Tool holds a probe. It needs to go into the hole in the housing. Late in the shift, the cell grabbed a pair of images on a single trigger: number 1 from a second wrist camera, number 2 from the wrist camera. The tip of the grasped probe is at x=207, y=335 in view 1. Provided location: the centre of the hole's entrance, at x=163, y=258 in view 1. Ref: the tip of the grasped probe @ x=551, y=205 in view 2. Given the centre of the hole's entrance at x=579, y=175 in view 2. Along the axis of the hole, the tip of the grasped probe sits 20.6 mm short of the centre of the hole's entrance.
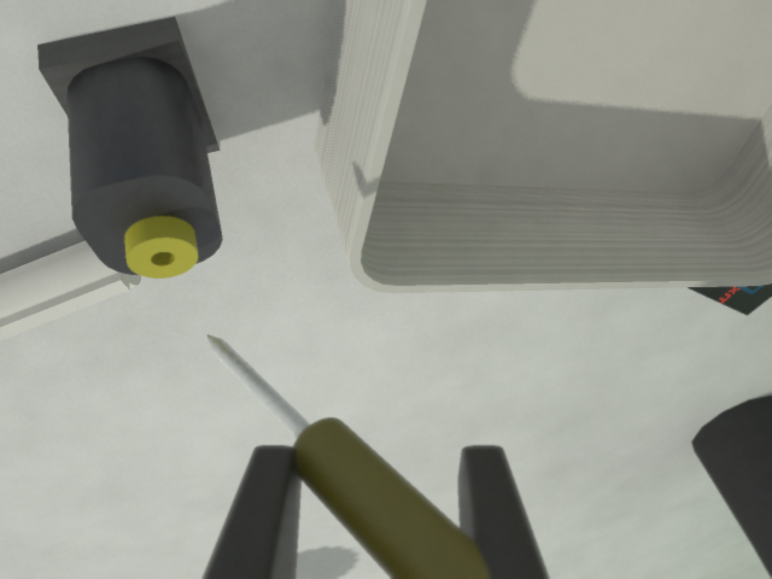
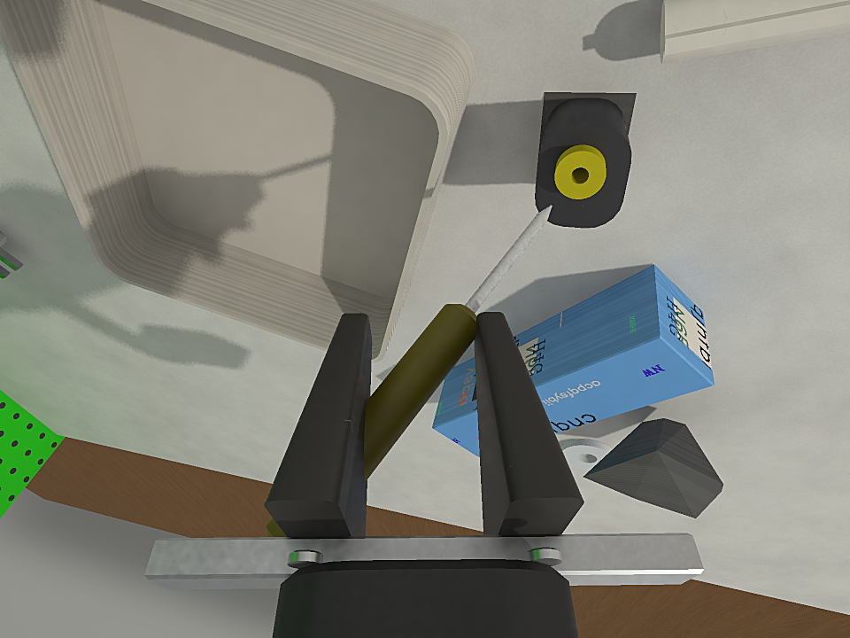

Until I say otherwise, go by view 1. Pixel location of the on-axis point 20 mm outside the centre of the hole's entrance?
x=173, y=343
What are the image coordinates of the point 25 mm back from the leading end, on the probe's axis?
x=272, y=399
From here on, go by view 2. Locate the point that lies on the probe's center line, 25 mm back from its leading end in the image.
x=496, y=274
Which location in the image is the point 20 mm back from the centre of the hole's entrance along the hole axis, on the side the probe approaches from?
x=579, y=204
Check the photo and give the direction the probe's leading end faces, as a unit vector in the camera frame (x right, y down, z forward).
[0.60, -0.73, 0.31]
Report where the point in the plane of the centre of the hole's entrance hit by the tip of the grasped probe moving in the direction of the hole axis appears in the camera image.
x=555, y=176
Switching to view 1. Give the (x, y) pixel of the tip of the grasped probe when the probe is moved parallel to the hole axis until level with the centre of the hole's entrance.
x=194, y=249
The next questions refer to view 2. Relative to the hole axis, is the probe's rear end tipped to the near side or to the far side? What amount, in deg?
23.9 degrees to the far side
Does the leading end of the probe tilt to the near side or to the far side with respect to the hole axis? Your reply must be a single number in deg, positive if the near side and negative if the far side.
23.9
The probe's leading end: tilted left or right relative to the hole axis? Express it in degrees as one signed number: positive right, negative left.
26.0
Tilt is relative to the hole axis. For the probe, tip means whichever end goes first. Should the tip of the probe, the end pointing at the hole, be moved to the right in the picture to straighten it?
No
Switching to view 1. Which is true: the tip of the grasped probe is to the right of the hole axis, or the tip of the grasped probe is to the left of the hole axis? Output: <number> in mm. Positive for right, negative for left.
6.4
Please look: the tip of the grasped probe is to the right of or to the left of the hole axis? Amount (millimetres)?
6.4 mm right
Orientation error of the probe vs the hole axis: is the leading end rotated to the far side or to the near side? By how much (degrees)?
29.5 degrees to the far side
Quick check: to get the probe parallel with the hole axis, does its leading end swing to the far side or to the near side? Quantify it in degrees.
29.5 degrees to the near side
